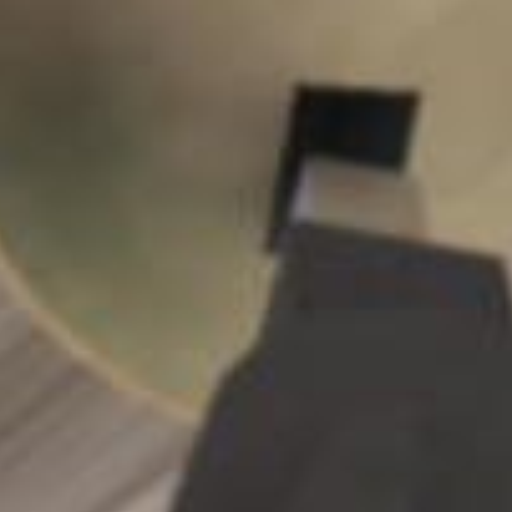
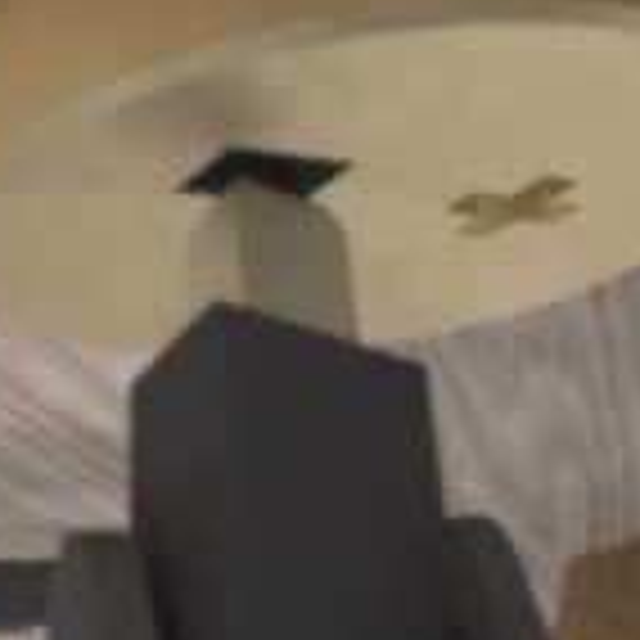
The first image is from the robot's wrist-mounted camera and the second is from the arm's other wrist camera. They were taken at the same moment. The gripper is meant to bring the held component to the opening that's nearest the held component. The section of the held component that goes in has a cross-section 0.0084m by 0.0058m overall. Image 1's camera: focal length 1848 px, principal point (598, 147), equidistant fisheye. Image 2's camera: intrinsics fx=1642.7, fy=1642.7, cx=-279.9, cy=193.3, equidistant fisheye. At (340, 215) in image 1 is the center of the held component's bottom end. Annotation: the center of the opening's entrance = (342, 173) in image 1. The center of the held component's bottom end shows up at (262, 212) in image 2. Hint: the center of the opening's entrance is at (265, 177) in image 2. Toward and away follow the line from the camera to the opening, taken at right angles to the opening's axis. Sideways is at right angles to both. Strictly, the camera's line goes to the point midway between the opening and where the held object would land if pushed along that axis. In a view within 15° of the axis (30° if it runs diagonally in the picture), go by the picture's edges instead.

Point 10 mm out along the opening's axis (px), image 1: (409, 253)
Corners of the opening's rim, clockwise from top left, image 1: (297, 85), (419, 94), (385, 255), (266, 251)
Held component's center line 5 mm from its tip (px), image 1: (347, 272)
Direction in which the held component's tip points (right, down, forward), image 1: [-0.18, -0.54, 0.82]
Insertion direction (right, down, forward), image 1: [-0.45, -0.38, 0.81]
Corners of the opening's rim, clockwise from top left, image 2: (175, 191), (230, 147), (355, 163), (296, 205)
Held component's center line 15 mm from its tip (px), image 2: (281, 415)
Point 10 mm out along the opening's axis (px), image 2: (285, 325)
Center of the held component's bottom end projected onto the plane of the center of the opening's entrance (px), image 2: (256, 170)
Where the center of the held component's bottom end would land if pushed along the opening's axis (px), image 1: (322, 193)
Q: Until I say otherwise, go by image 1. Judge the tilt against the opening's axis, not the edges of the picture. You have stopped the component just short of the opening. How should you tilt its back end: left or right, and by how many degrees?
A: Right, 18°
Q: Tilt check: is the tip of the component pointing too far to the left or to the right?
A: right
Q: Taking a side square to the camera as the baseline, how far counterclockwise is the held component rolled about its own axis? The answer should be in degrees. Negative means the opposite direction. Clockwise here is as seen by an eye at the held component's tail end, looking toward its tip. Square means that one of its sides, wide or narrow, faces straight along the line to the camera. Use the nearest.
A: -21
